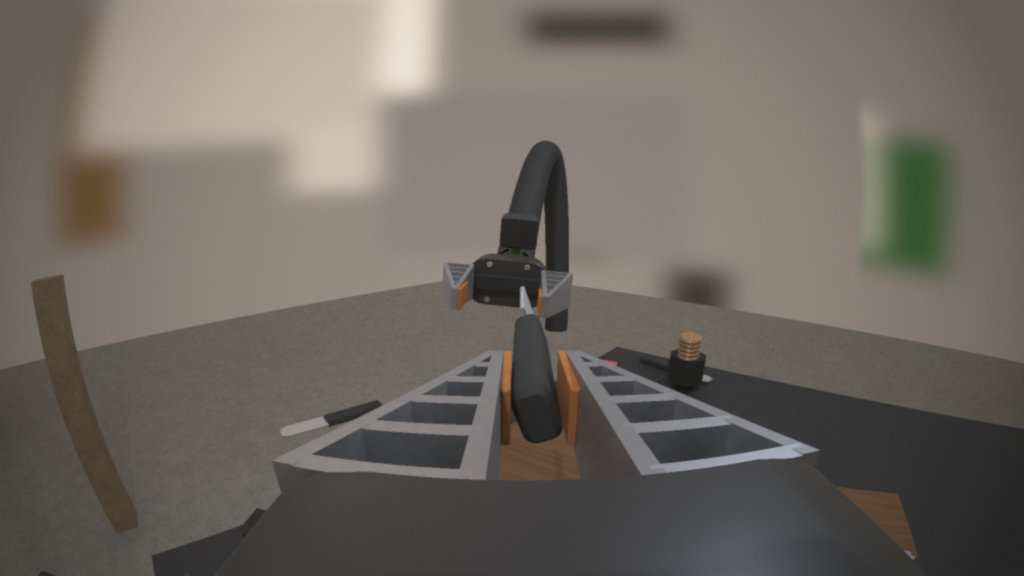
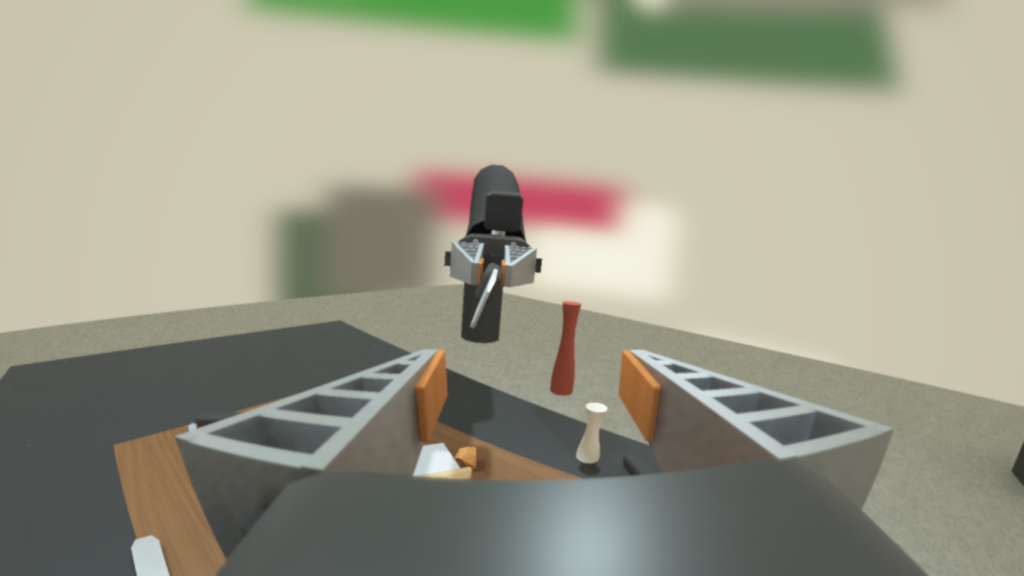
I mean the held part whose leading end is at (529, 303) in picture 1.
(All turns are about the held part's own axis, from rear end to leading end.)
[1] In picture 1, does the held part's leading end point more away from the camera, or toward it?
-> away
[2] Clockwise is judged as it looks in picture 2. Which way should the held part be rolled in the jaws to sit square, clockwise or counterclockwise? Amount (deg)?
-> counterclockwise, 20°
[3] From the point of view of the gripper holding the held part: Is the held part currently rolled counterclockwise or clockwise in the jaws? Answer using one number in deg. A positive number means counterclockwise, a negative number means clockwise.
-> 20
